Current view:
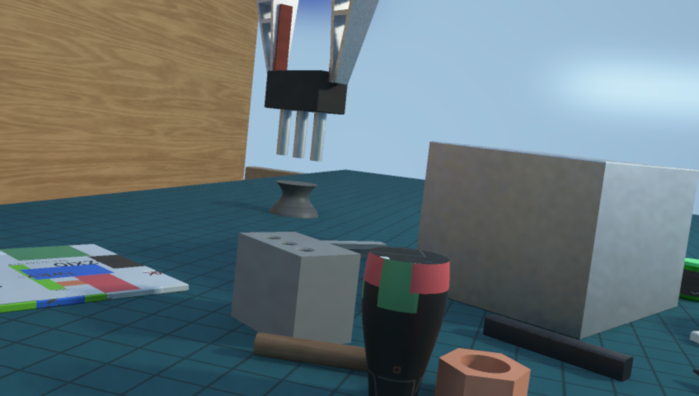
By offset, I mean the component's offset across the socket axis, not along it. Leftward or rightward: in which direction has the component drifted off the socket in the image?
Rightward
